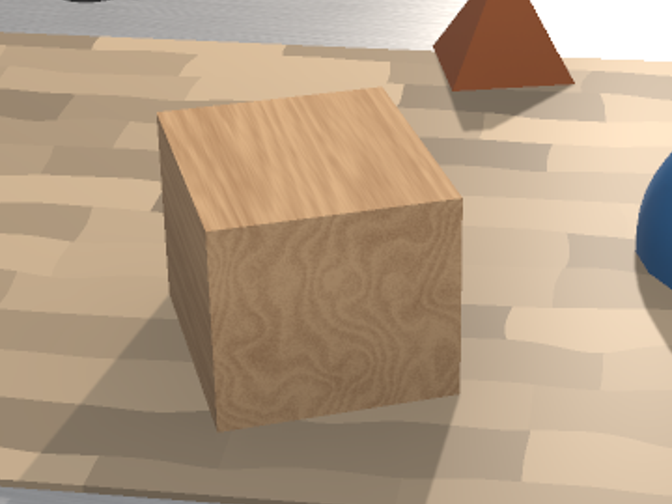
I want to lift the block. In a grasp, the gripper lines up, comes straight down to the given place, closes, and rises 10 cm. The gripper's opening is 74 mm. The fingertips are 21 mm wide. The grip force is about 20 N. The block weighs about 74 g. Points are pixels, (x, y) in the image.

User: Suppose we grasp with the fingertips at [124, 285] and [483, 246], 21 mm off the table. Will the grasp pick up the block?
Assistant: Yes.
